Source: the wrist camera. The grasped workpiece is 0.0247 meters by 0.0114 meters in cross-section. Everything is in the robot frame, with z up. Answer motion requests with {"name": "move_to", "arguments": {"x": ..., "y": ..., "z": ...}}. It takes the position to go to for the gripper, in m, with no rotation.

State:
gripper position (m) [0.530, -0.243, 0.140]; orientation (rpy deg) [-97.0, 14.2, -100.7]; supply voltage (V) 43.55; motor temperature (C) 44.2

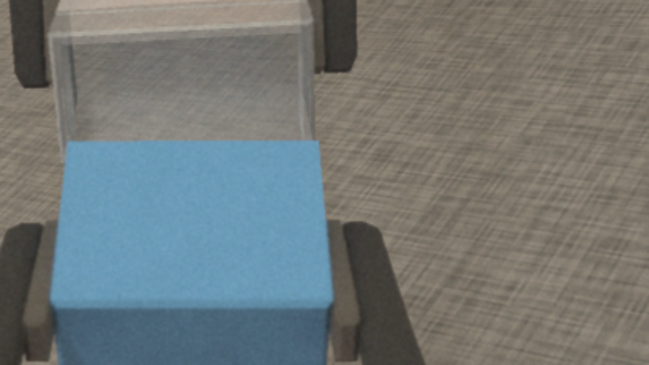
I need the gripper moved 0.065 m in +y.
{"name": "move_to", "arguments": {"x": 0.530, "y": -0.178, "z": 0.140}}
